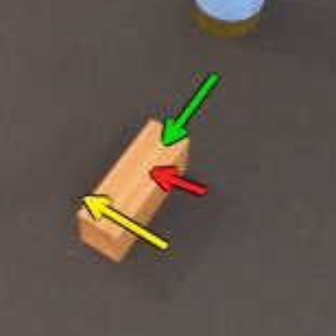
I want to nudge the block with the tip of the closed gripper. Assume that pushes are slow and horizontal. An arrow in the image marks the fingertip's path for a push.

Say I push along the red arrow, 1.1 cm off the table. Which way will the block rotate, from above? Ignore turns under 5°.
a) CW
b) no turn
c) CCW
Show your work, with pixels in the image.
The push goes from (202, 191) to (155, 173).
In the image, it goes mostly left.
The center of mass is at (135, 190).
The push's line passes above the center of mass.
Pushing left, above the center of mass, turns it counterclockwise.
Answer: c
